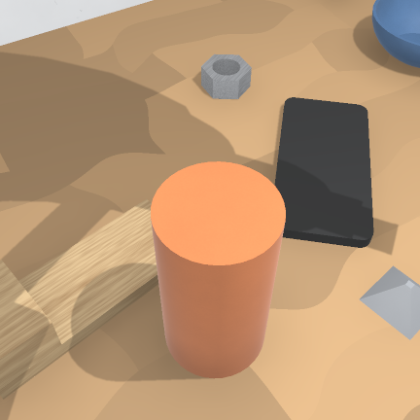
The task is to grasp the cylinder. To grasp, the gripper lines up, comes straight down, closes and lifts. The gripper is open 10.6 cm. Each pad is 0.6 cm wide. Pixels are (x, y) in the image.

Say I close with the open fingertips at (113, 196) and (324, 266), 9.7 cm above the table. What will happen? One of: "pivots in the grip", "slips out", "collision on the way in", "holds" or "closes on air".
holds
